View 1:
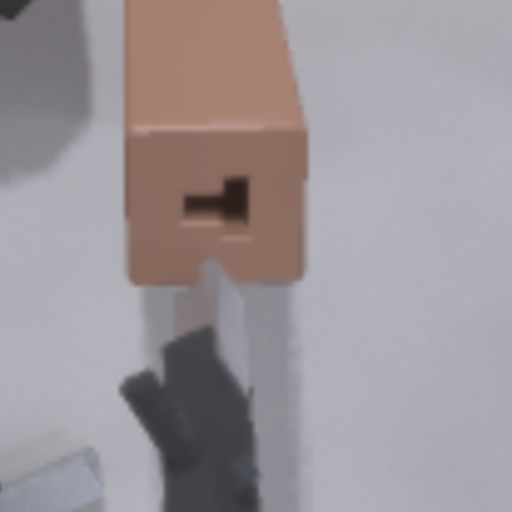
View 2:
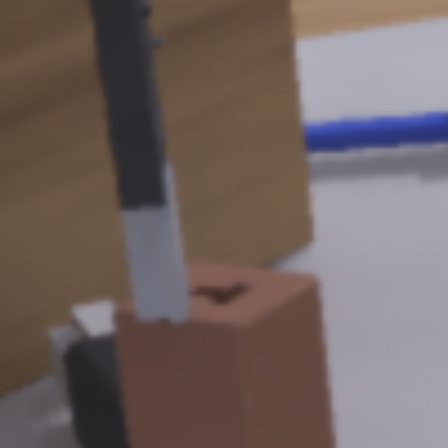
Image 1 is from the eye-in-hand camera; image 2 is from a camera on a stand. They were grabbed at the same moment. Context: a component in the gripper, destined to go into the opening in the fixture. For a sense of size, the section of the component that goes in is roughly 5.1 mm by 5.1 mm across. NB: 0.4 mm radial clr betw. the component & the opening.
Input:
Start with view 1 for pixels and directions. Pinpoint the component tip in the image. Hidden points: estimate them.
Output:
(204, 288)
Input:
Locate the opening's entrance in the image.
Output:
(216, 208)
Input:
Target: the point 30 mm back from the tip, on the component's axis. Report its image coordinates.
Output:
(212, 508)
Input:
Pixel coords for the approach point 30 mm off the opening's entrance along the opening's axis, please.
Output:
(237, 414)
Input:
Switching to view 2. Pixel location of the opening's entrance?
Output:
(215, 292)
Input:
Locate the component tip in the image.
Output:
(163, 315)
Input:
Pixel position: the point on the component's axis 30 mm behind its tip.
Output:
(119, 18)
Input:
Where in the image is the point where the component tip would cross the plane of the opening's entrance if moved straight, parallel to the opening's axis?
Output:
(163, 317)
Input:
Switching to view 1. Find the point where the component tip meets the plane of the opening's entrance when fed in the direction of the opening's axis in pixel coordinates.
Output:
(204, 287)
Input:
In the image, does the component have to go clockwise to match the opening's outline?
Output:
Yes.
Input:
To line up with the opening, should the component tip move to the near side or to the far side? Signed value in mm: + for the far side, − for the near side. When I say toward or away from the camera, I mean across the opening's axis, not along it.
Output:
-8.0
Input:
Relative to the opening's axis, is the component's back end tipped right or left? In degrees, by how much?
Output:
left, 1 degree
